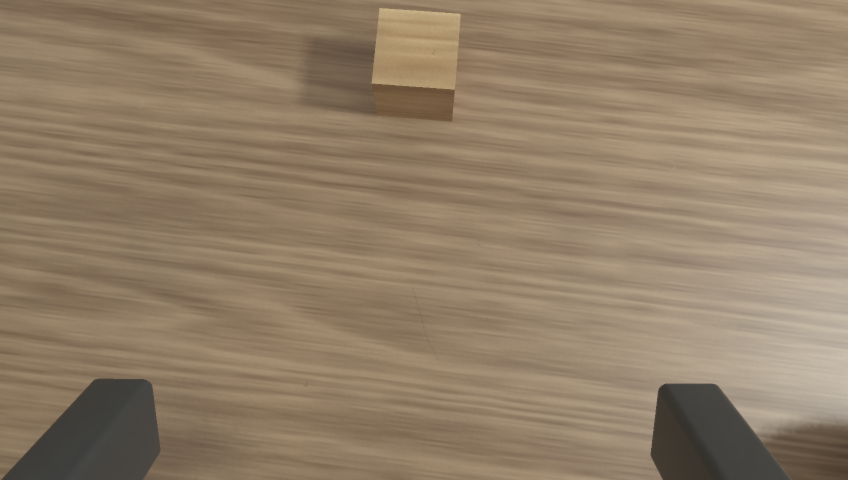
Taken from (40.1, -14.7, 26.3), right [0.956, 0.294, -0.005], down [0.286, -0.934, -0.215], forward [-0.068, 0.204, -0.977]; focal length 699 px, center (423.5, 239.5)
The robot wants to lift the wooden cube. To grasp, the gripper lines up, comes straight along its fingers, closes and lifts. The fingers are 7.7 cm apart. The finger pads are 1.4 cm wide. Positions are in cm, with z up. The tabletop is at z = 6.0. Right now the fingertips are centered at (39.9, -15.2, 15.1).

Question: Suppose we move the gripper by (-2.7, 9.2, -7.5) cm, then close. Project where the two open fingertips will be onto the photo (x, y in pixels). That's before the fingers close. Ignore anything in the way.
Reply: (285, 66) and (551, 67)

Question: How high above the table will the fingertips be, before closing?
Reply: 1.6 cm

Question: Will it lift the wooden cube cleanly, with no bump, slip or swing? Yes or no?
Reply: Yes
